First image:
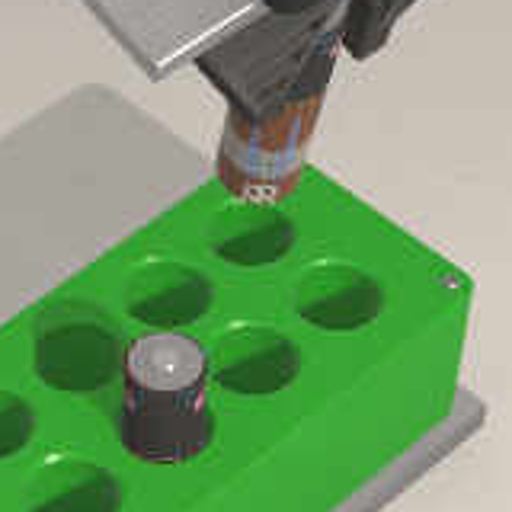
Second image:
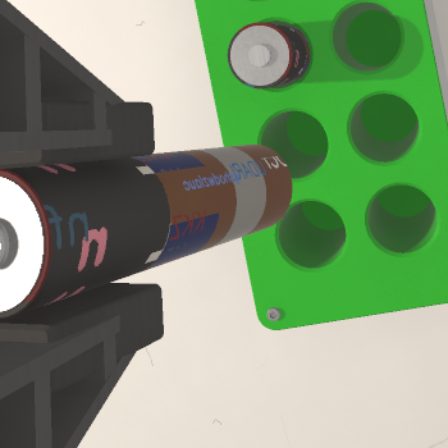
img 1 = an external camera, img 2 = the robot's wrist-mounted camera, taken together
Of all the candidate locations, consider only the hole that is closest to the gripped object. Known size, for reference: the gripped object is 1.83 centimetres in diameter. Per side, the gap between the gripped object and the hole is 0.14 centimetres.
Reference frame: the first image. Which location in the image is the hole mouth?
(252, 357)
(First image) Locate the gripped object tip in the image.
(258, 166)
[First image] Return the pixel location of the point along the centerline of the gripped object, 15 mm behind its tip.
(267, 131)
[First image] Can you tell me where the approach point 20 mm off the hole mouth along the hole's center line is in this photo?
(256, 299)
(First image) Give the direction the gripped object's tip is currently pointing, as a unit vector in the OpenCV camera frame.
[-0.06, 0.41, 0.91]
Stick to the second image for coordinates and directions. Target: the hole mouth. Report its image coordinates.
(293, 145)
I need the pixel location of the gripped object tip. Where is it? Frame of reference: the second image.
(255, 186)
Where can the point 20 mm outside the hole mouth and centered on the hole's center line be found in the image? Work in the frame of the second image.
(281, 156)
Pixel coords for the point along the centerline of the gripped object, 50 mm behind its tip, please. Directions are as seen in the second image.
(82, 224)
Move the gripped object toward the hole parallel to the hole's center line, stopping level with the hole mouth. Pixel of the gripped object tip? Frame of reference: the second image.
(301, 145)
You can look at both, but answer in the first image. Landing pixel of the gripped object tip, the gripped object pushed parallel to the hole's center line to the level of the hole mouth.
(246, 350)
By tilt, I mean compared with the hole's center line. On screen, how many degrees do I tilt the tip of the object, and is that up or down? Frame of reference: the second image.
5°, up
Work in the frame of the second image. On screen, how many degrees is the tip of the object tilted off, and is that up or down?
5°, down
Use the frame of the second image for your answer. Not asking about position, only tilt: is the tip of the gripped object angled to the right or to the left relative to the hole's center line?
right
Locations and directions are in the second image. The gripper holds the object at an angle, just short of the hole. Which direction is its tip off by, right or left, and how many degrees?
Right, 16 degrees
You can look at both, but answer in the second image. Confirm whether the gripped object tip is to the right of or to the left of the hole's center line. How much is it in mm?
right, 2 mm
